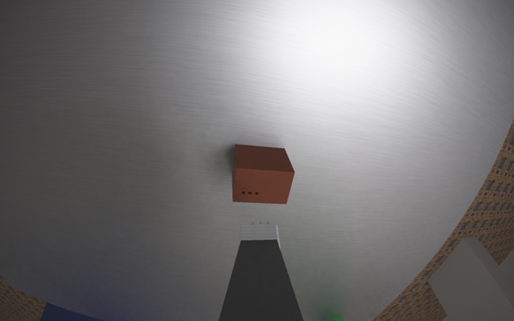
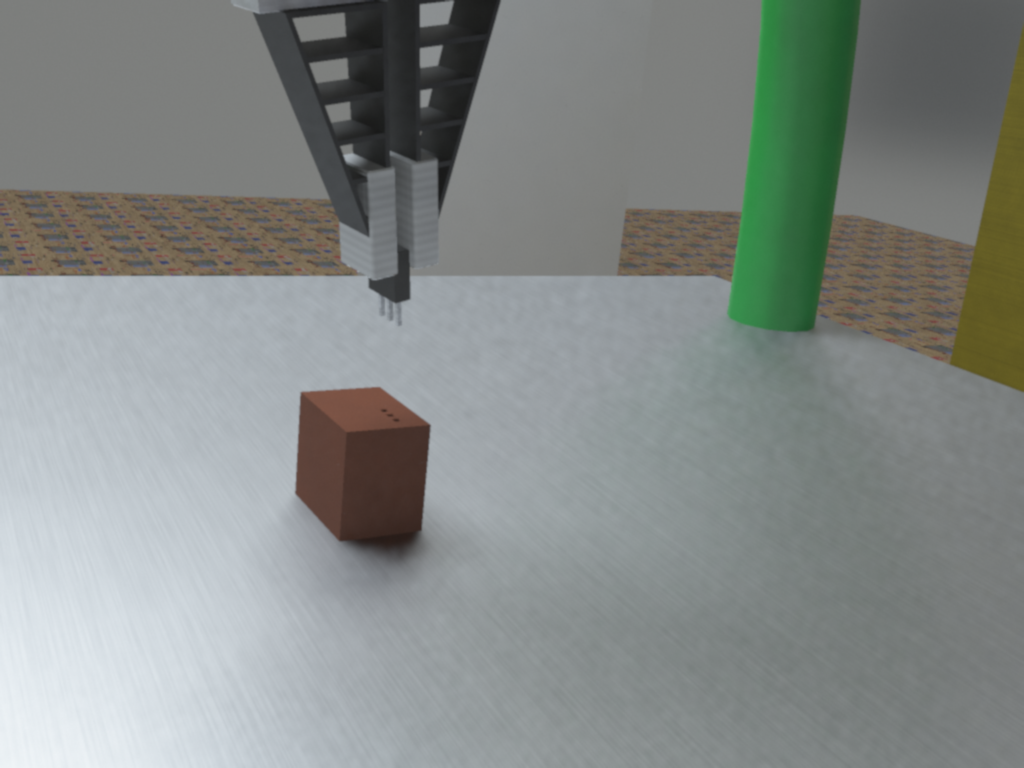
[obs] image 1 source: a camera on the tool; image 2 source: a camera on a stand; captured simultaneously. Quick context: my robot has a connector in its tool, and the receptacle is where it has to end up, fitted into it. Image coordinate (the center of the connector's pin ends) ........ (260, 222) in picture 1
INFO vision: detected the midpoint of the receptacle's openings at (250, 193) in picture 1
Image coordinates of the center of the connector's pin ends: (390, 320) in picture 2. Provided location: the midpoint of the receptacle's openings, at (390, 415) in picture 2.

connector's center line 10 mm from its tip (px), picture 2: (389, 292)
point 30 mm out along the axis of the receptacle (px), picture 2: (397, 330)
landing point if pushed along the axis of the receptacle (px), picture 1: (255, 192)
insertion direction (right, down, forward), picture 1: [-0.10, -0.49, 0.86]

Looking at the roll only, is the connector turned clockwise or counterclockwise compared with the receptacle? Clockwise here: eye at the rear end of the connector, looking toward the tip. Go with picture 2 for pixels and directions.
counterclockwise
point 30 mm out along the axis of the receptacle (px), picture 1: (253, 220)
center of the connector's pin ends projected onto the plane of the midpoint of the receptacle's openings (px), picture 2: (383, 411)

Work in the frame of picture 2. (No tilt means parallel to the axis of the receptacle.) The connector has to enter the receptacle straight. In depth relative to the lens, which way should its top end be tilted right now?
Away from the lens

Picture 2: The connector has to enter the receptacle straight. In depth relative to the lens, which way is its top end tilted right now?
Toward the lens

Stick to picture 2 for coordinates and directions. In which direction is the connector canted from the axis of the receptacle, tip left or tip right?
right

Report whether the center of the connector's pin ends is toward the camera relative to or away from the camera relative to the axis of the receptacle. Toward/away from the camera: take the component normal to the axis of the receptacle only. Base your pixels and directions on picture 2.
away

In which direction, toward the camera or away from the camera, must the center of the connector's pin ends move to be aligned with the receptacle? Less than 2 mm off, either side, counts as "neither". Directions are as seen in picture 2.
toward
